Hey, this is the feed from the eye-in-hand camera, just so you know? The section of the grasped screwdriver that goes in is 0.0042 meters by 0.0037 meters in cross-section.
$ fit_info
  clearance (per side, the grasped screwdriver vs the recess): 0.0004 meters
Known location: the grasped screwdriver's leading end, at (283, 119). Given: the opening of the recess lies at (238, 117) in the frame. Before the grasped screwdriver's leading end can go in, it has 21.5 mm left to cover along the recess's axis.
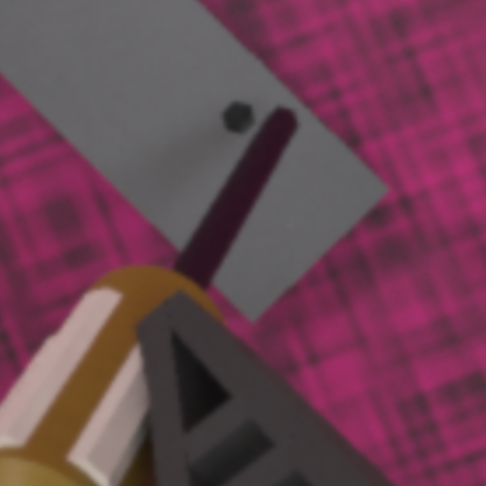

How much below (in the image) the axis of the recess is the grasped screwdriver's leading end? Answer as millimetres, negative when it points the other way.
-4

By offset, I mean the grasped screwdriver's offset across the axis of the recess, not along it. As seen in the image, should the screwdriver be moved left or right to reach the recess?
Left

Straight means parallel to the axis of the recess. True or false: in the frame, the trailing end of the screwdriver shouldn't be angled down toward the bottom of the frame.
True

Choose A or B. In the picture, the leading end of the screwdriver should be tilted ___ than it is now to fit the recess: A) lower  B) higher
A

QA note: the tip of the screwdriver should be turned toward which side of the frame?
Left

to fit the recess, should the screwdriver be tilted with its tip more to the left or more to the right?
left

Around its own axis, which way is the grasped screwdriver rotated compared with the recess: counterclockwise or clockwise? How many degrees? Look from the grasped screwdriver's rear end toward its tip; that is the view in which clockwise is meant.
Hard to tell from this view: probably between 5 degrees clockwise and 23 degrees counterclockwise. I'd look again from closer, or from another side.
